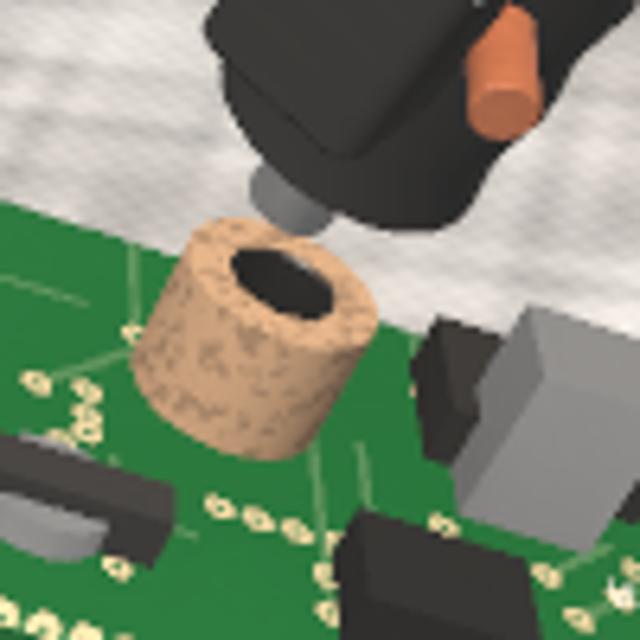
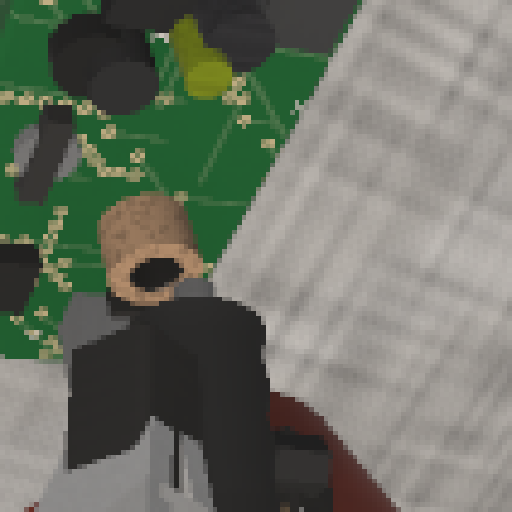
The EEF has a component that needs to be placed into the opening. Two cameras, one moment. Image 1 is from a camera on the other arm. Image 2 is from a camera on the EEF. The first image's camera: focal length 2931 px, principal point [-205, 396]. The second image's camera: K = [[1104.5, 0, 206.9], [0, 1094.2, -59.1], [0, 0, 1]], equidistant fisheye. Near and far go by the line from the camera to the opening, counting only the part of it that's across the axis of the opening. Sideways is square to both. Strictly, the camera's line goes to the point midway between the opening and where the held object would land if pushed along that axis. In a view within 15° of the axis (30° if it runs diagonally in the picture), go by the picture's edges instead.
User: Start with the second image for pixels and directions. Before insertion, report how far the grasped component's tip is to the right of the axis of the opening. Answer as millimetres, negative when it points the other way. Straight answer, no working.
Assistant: 2.9
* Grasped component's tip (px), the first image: [287, 204]

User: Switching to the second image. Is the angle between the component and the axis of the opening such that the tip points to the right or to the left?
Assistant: Right

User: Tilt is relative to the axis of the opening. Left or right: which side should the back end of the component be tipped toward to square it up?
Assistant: Right
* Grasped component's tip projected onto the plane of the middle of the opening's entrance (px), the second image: [189, 274]

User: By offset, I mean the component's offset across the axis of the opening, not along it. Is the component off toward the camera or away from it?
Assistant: away
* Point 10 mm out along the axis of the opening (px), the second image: [179, 361]
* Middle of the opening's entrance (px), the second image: [156, 274]
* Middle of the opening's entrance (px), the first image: [283, 282]
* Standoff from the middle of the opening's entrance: 1.9 mm
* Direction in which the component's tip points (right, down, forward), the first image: [-0.38, 0.61, 0.70]
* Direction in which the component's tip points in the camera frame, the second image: [-0.05, -0.58, 0.82]
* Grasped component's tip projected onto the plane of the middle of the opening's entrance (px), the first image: [269, 238]
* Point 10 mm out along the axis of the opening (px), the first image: [385, 92]
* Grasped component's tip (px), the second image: [193, 289]
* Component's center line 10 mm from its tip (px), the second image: [198, 381]

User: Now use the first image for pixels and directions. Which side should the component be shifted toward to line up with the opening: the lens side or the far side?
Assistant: the lens side

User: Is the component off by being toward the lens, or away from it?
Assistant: Away from the lens, 2.8 mm.
